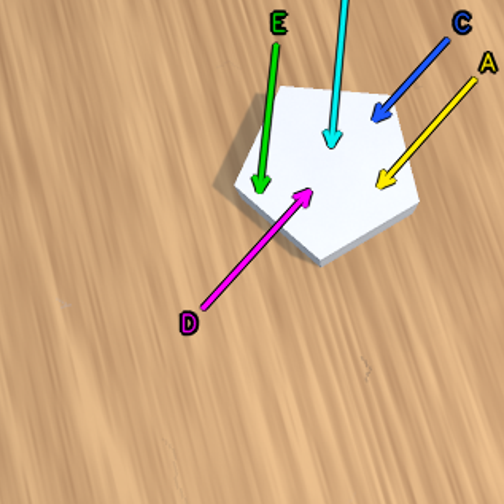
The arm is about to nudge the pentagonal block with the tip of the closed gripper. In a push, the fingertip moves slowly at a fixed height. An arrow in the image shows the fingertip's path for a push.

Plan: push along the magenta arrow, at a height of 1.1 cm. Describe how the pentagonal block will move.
It slides along with almost no turn.
